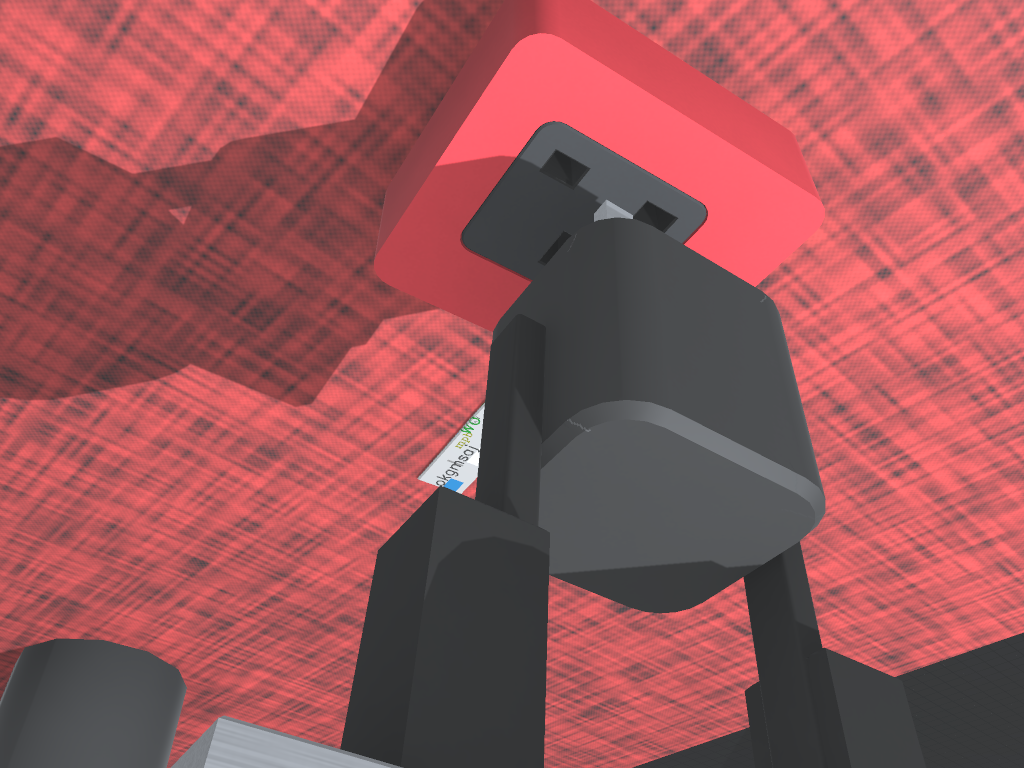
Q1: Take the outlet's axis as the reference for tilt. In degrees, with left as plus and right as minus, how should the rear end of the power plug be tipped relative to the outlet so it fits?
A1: -3°

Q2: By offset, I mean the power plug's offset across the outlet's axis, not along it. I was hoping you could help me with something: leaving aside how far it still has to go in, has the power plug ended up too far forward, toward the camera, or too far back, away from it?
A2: back

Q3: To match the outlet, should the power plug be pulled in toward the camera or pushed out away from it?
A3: Pulled in

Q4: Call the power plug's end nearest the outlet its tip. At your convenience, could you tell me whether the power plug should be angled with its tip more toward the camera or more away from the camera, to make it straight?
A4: Toward

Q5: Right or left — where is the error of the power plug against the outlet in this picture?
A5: Right

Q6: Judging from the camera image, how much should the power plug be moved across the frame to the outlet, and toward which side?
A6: 8.3 mm toward the left
